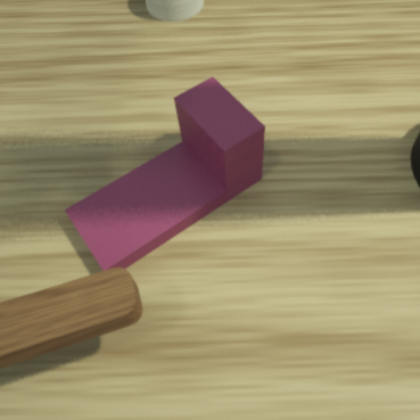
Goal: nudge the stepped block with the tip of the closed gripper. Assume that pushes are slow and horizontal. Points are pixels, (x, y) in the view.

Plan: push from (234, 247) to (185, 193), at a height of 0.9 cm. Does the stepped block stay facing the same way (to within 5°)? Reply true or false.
false
